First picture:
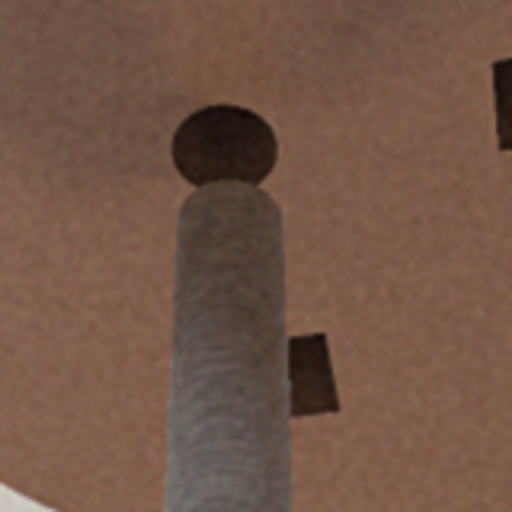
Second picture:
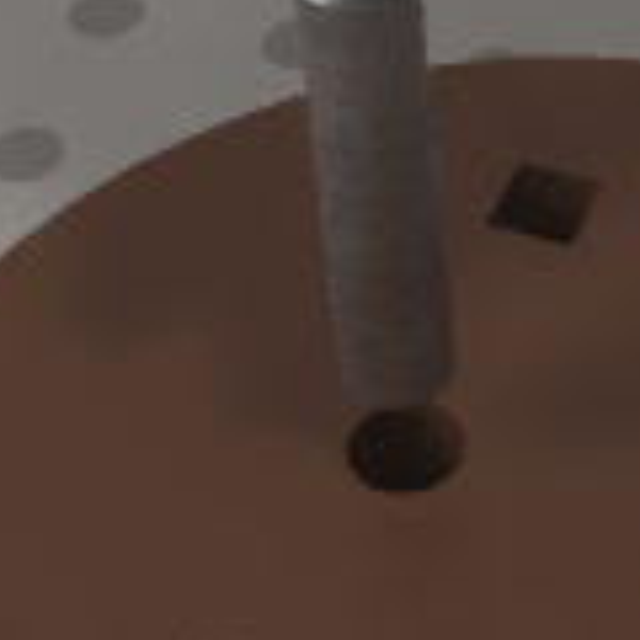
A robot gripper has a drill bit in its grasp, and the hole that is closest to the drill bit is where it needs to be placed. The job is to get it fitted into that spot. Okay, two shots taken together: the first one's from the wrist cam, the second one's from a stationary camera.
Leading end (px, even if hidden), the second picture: x=399, y=372
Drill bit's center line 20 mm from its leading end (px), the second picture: x=383, y=227
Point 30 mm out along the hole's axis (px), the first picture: x=223, y=329
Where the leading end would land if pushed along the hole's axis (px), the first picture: x=230, y=153
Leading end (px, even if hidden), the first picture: x=229, y=218

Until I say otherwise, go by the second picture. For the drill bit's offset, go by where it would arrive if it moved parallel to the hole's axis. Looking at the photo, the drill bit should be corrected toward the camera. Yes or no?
No

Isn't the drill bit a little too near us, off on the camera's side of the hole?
Yes
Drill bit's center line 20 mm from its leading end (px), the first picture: x=229, y=343
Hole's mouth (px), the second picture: x=406, y=447
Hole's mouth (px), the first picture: x=224, y=150
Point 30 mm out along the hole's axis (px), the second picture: x=382, y=234
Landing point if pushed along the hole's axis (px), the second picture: x=408, y=452
